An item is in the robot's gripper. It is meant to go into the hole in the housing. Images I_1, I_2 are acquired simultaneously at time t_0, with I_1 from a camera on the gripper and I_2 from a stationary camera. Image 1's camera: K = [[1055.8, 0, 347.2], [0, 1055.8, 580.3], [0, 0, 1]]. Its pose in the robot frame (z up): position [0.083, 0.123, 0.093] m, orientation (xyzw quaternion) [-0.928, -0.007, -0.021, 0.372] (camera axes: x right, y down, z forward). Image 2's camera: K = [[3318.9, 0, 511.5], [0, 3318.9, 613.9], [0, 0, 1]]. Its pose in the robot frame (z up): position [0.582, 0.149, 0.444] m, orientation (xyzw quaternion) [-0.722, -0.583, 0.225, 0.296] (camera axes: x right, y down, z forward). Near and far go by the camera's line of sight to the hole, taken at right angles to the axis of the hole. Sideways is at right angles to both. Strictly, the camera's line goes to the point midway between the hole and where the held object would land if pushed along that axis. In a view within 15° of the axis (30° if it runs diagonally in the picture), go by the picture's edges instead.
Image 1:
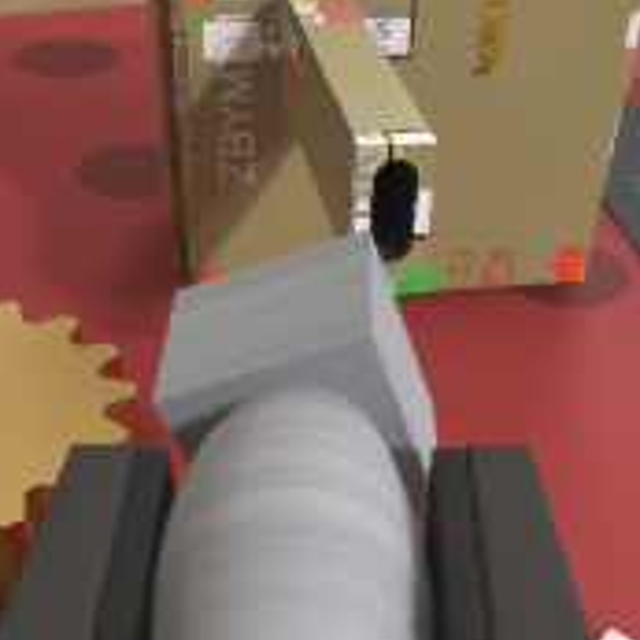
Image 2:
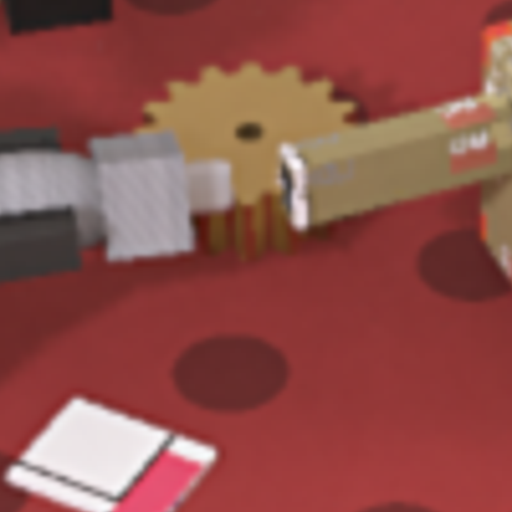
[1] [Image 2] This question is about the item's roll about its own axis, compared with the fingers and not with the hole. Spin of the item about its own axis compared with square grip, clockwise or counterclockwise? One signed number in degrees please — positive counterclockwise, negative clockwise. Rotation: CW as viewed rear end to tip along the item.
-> +19
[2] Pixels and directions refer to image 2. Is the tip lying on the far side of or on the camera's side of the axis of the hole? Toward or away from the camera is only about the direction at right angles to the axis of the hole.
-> far side
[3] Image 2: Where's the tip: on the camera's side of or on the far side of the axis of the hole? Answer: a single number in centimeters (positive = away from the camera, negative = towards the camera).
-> +0.97
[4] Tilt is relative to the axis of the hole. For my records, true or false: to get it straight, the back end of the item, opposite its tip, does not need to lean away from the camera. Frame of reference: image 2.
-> True
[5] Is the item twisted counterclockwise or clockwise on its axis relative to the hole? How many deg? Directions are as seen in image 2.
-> 22 deg counterclockwise
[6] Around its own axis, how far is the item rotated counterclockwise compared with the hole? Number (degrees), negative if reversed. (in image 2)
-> +22
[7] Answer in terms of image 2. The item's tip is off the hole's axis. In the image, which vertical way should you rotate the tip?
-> Up
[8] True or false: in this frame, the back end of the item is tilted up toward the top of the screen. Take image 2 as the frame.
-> True
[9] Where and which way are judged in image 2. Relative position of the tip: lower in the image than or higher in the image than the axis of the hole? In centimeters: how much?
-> 0.34 cm higher
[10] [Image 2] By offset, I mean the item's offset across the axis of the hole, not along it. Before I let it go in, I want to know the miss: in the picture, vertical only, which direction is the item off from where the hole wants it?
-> Up
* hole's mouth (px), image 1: [393, 213]
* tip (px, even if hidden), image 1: [312, 295]
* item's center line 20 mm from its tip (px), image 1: [306, 422]
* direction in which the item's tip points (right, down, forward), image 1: [0.00, -0.72, 0.70]
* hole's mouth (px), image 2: [287, 188]
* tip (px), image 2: [230, 184]
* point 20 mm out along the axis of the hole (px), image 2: [188, 214]
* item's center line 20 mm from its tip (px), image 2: [127, 196]
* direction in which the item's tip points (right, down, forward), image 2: [0.98, -0.14, 0.17]
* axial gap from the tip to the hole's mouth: 0.81 cm
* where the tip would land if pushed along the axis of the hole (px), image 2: [269, 174]
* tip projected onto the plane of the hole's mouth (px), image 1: [298, 253]
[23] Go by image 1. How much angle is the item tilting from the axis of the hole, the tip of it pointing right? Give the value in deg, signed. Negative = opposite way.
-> +11
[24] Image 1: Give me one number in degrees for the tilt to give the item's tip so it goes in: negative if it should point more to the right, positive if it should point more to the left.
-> +11°
